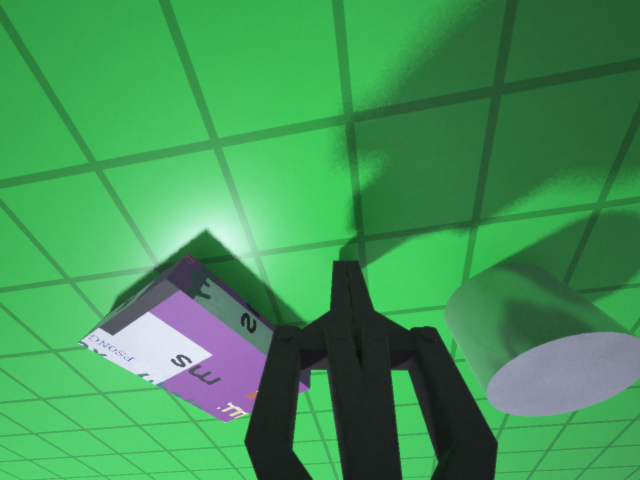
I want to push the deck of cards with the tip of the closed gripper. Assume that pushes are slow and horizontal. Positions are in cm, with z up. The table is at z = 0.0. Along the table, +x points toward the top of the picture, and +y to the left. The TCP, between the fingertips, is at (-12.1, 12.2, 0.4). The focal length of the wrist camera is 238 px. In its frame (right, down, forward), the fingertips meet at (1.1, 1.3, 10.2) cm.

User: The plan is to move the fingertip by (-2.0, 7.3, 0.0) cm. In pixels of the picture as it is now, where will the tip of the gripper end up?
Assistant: (189, 304)

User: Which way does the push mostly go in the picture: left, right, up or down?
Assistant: left

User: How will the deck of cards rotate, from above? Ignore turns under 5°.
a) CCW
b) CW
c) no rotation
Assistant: a

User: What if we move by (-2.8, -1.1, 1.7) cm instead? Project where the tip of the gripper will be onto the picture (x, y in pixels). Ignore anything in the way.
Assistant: (370, 347)
